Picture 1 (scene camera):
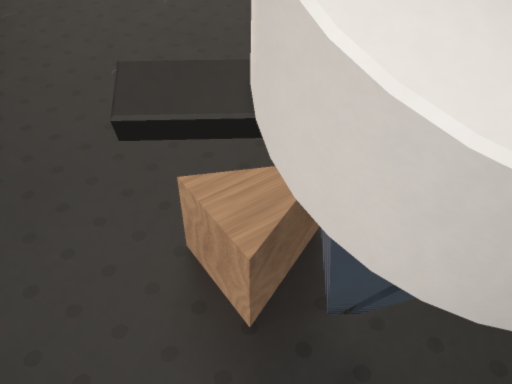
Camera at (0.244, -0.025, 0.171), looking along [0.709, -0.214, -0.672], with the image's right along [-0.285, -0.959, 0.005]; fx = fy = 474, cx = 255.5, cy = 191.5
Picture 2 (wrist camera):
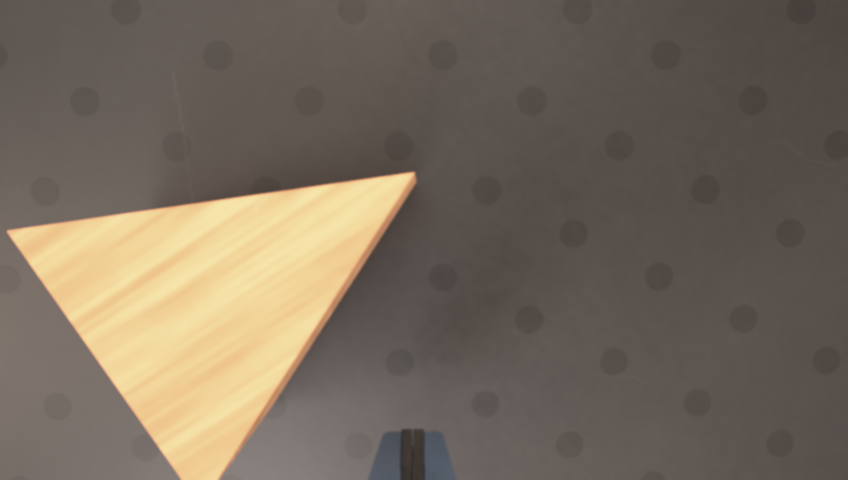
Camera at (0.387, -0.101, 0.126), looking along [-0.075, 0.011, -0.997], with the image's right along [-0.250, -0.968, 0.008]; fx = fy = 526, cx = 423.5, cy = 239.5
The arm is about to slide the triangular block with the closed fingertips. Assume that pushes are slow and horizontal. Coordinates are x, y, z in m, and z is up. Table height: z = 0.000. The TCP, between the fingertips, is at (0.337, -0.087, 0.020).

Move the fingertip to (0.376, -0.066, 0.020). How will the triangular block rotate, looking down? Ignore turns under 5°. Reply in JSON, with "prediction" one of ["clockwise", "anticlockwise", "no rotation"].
{"prediction": "no rotation"}

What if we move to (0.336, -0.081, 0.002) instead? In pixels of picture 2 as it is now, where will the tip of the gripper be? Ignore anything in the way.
(392, 424)
